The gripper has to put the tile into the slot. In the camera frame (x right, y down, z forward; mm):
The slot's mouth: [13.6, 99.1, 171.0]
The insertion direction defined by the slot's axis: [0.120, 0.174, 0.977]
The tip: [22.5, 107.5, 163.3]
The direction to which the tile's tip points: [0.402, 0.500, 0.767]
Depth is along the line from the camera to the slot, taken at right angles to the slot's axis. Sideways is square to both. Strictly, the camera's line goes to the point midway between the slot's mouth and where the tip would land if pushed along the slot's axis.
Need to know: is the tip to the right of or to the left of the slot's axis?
Right

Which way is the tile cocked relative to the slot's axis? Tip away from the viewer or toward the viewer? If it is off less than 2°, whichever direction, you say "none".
Away

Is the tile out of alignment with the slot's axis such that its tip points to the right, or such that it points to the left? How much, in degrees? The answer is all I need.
Right, 18.5°

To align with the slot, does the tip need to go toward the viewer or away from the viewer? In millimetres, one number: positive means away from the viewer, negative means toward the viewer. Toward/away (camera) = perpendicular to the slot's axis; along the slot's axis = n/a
-9.0
